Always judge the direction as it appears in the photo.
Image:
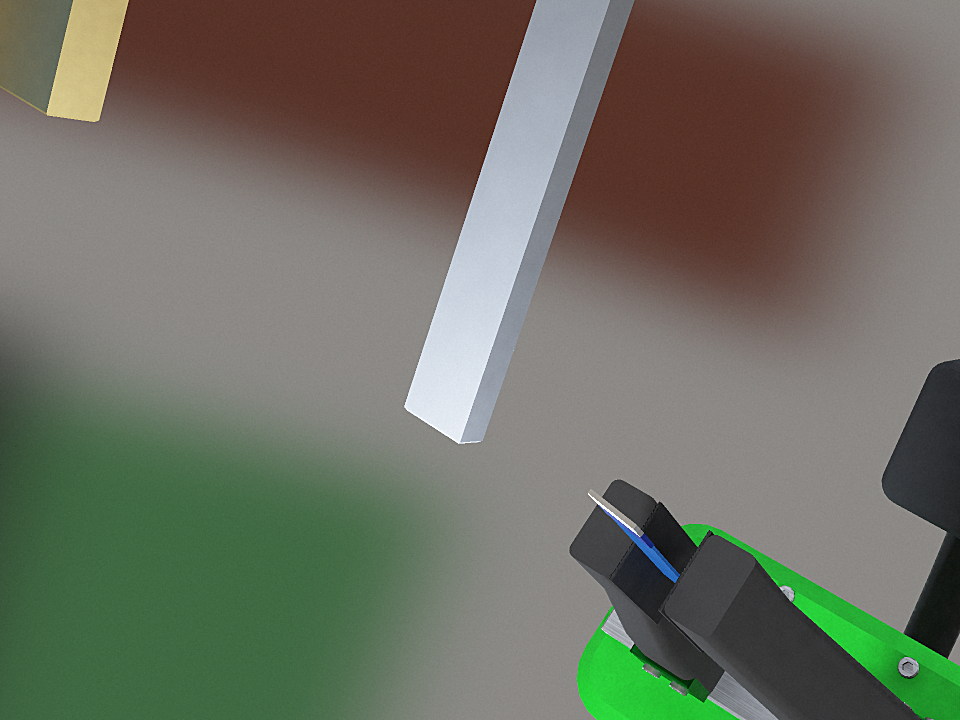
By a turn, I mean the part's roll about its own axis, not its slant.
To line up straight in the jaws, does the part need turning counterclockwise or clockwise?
Counterclockwise
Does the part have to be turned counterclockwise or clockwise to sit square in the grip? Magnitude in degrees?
Counterclockwise, 7 deg
